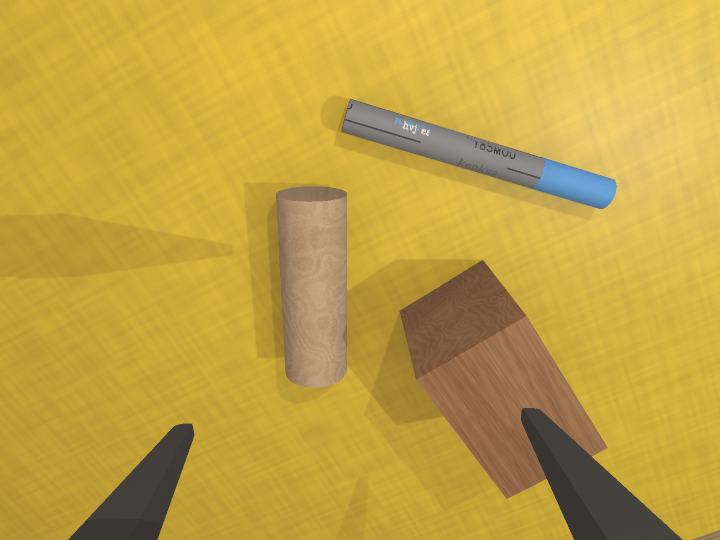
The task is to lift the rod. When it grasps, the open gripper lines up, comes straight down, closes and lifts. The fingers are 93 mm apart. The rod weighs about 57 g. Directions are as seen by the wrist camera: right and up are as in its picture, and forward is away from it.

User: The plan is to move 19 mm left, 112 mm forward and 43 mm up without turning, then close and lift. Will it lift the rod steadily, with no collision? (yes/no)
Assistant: yes

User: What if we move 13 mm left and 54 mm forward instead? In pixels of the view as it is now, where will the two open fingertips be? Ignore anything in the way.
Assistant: [207, 383] and [442, 373]

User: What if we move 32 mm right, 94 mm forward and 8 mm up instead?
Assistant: [328, 346] and [522, 337]

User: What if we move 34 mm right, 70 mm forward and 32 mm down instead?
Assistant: [330, 449] and [546, 439]
